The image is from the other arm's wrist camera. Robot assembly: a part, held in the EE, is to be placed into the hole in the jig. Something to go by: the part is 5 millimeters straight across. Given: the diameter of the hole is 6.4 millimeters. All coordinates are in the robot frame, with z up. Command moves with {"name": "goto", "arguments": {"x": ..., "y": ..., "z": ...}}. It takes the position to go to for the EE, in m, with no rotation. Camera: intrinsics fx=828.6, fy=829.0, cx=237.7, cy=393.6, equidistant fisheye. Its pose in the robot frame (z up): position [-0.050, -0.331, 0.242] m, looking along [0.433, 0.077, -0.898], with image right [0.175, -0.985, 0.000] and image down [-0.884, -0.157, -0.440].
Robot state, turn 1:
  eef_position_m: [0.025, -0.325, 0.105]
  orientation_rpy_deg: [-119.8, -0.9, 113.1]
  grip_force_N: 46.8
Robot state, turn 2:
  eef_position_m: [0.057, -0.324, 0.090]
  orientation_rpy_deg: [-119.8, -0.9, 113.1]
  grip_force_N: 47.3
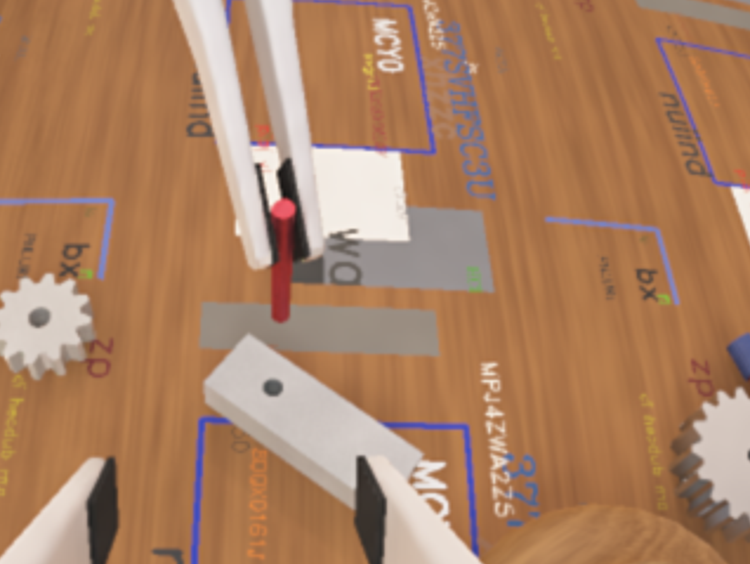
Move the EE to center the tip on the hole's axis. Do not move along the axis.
{"name": "goto", "arguments": {"x": 0.057, "y": -0.324, "z": 0.090}}
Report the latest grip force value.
47.3 N
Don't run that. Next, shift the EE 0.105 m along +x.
{"name": "goto", "arguments": {"x": 0.162, "y": -0.324, "z": 0.090}}
